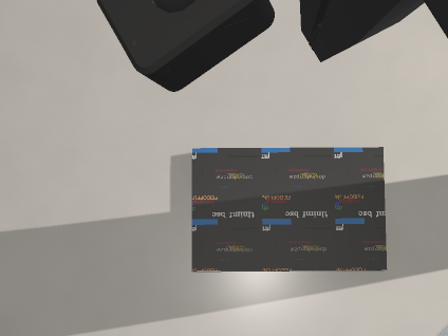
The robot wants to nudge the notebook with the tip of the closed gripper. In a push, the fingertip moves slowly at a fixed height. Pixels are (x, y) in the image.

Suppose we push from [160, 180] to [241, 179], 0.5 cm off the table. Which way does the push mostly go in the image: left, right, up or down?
right

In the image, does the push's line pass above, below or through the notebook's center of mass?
Above it

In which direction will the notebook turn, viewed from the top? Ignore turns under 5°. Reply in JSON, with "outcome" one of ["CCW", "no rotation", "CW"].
{"outcome": "CW"}
